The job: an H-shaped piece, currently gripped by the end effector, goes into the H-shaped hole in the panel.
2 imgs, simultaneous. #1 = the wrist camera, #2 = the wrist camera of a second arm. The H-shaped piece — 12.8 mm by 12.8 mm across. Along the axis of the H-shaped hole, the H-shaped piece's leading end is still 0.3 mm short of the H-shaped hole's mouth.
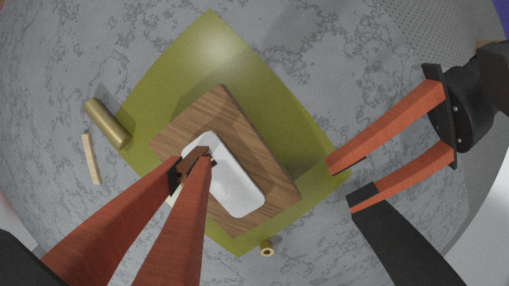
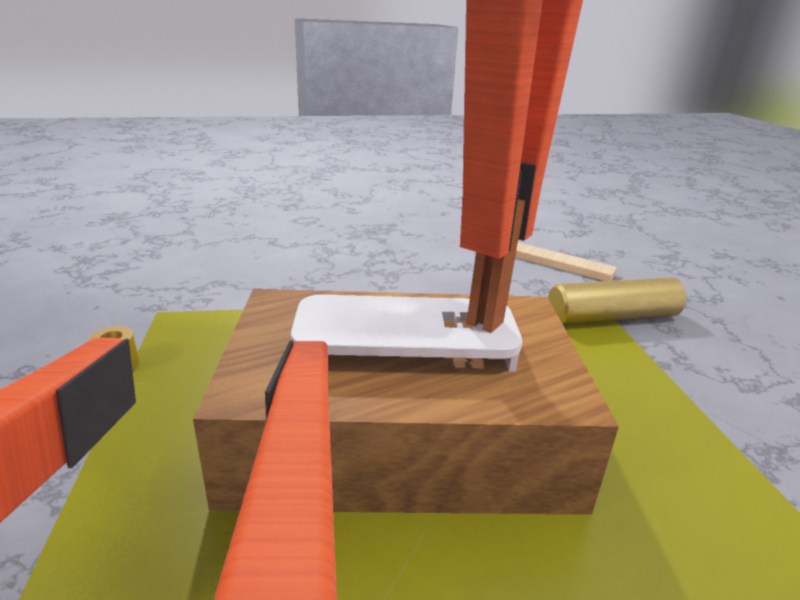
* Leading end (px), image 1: [202, 152]
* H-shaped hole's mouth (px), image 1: [208, 162]
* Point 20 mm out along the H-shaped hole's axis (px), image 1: [203, 170]
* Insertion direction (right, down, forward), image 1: [-0.03, -0.26, 0.97]
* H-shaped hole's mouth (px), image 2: [458, 319]
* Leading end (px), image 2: [485, 322]
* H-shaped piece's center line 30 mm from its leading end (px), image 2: [494, 262]
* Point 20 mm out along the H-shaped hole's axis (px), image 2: [463, 280]
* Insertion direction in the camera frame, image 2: [-0.04, 0.88, 0.48]
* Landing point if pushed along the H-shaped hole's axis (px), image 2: [485, 323]
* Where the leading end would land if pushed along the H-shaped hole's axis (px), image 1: [202, 151]
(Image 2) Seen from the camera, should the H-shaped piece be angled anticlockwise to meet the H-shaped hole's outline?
Yes
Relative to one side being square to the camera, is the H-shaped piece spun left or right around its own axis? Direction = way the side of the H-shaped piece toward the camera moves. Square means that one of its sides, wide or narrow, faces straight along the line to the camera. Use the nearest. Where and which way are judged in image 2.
Left
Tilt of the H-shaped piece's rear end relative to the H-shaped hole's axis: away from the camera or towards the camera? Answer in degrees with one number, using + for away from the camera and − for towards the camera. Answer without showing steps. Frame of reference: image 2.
0
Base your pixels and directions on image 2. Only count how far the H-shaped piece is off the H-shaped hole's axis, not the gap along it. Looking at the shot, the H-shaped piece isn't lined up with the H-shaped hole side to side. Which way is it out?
Right
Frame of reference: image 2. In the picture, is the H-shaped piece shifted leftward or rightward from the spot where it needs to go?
It's shifted rightward.
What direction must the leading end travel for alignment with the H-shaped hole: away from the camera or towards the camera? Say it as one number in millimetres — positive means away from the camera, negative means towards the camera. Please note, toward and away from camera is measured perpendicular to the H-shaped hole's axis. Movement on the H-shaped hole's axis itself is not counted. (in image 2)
0
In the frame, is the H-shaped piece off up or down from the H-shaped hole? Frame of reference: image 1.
up
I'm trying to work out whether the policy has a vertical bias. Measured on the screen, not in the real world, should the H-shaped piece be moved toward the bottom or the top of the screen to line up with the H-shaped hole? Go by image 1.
Bottom
